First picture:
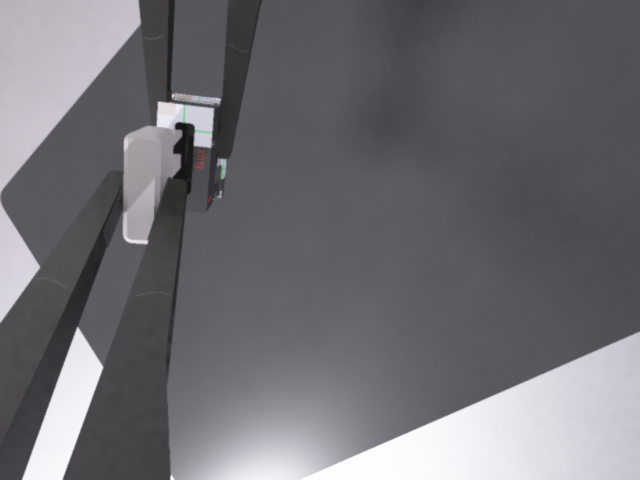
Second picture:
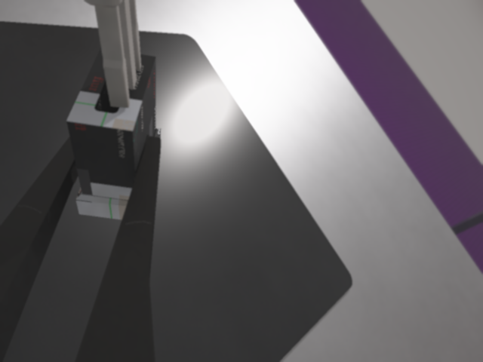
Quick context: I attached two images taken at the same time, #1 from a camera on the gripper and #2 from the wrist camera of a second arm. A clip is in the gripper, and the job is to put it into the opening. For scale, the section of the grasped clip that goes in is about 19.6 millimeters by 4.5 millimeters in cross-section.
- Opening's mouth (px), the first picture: (182, 159)
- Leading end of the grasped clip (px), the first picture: (172, 160)
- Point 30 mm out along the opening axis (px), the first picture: (161, 174)
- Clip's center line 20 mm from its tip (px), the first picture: (161, 170)
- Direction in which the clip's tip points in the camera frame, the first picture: [-0.11, -0.27, 0.96]
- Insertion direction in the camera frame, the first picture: [-0.06, -0.26, 0.96]
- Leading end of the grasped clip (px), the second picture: (126, 85)
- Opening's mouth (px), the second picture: (115, 85)
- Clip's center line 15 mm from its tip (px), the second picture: (120, 33)
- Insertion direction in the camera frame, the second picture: [-0.16, 0.63, 0.76]
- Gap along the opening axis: 0.3 mm
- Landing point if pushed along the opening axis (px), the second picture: (126, 85)
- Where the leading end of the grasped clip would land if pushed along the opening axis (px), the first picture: (173, 160)
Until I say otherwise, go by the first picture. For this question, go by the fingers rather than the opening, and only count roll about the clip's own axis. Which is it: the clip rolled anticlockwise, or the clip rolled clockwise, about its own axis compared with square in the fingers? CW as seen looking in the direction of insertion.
Anticlockwise
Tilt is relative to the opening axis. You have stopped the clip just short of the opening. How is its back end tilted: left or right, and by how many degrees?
Right, 2.6°
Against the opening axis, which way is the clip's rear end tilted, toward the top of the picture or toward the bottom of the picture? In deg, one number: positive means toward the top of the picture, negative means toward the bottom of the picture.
-0.4
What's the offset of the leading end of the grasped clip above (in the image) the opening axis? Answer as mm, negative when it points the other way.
-0.3
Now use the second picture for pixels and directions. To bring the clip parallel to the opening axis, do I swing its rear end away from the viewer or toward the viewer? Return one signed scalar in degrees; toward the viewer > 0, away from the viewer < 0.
0.7
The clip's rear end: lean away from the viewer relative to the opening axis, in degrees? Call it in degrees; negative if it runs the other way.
0.7
